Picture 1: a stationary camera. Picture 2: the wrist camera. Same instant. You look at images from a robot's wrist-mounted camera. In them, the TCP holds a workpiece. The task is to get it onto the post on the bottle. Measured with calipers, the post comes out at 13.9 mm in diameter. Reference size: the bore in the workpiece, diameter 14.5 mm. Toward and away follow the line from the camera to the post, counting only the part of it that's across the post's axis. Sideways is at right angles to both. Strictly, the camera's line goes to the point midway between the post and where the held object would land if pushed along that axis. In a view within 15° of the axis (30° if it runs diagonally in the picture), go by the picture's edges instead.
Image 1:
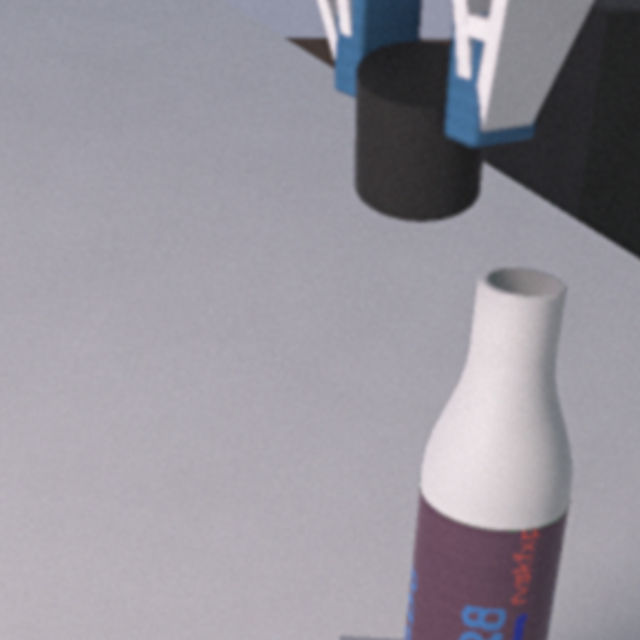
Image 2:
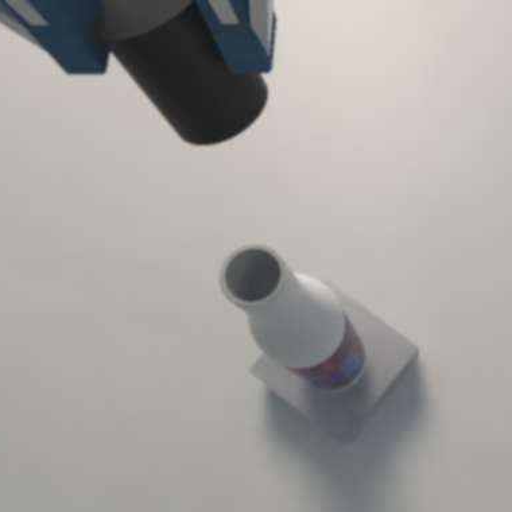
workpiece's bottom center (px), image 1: [417, 187]
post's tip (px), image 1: [522, 281]
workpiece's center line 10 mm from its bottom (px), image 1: [420, 124]
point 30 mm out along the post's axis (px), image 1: [548, 89]
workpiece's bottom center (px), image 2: [222, 109]
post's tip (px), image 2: [252, 274]
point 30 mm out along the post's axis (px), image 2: [173, 192]
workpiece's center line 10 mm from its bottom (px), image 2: [183, 51]
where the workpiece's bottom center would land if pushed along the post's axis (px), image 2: [259, 171]
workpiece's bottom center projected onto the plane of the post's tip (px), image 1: [406, 307]

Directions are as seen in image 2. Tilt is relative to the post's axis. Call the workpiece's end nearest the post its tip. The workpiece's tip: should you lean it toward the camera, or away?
away

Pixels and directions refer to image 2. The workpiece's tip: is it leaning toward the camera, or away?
toward

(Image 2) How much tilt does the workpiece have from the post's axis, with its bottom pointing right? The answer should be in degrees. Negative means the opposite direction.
2

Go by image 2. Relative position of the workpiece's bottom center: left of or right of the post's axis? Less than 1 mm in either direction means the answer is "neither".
right

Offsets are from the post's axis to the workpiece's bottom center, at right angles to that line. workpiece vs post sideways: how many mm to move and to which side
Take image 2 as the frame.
14 mm, left

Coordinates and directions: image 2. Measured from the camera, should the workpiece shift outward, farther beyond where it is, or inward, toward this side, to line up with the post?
Inward

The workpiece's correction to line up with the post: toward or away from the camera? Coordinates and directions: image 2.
Toward

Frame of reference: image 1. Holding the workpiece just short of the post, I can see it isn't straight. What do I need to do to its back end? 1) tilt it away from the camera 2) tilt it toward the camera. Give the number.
1
